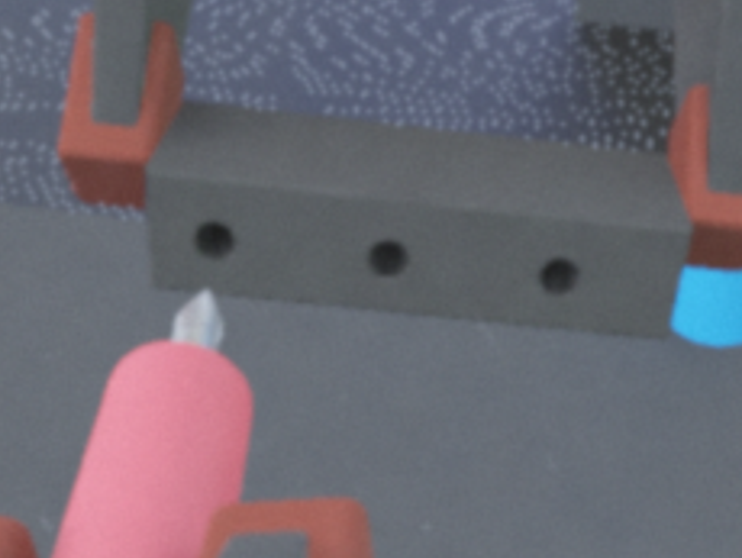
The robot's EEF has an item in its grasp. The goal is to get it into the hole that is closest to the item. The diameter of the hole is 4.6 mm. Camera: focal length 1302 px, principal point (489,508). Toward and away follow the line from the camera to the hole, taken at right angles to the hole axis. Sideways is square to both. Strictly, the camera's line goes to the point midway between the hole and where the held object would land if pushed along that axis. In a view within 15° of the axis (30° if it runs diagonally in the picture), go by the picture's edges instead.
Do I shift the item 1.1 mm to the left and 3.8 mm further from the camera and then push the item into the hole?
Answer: No. Tilt the item's tail end 4° to the left, pivoting on its tip. Then make that move, and guide it straight in.
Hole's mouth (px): (215,242)
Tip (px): (207,292)
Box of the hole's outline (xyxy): [194, 223, 235, 260]
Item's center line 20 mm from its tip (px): (181,400)
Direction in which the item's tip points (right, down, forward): [-0.06, -0.60, 0.80]
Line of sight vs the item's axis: 29°
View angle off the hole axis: 25°
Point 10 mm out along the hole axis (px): (199,279)

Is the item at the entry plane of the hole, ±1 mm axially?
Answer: No
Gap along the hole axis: 19.5 mm
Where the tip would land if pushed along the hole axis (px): (236,217)
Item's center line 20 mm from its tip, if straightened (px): (168,391)
